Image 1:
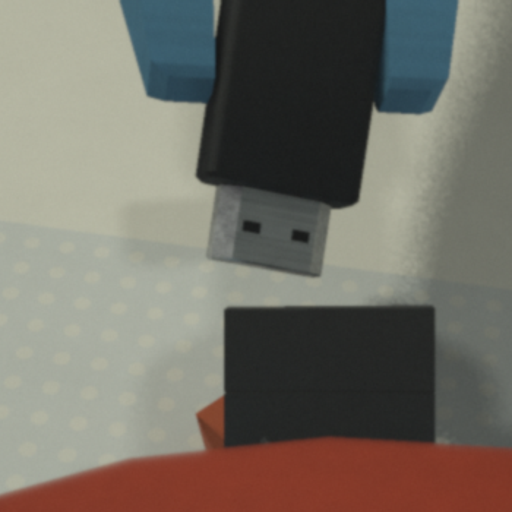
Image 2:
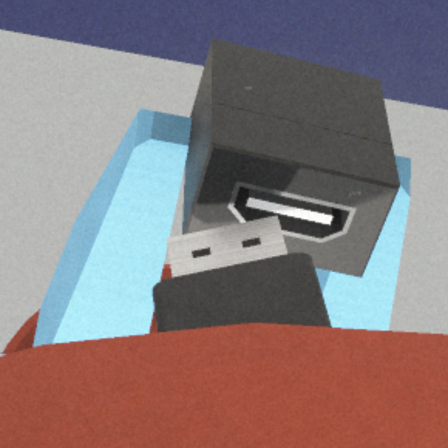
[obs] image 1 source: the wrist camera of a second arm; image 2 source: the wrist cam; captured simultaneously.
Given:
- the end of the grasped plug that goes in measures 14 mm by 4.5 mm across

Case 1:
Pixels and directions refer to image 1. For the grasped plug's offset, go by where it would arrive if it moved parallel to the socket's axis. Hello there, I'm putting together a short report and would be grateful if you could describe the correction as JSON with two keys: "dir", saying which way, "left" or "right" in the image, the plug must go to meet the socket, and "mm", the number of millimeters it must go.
{"dir": "right", "mm": 8.2}
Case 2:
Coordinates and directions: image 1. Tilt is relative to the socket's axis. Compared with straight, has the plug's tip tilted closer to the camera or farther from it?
Farther from the camera.
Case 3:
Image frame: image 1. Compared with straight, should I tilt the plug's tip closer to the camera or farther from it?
Closer to the camera.
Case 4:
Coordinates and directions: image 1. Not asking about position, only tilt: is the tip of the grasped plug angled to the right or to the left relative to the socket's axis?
Left
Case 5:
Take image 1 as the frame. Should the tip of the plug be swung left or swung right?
It should be swung right.
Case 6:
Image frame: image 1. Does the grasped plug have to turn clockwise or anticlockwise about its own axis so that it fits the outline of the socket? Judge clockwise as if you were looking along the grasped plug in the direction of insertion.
Clockwise
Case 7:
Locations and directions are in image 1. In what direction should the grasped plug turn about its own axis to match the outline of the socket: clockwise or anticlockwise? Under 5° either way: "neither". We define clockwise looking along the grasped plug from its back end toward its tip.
Clockwise
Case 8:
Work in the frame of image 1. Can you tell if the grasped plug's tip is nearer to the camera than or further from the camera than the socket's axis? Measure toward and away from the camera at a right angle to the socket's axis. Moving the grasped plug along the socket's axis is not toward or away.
Nearer
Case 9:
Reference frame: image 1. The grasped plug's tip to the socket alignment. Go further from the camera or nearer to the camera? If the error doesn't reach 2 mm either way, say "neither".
neither
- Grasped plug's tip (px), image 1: (265, 268)
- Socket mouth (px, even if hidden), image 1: (333, 311)
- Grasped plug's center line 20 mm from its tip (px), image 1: (290, 102)
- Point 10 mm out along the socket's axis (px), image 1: (333, 230)
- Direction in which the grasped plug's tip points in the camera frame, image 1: [-0.15, 0.99, 0.05]
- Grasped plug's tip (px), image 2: (224, 239)
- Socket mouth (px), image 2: (289, 214)
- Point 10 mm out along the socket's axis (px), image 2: (293, 261)
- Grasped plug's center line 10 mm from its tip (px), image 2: (235, 292)
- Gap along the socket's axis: 0.0051 m
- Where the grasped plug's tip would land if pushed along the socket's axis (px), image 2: (224, 215)
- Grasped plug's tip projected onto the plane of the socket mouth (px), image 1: (265, 310)
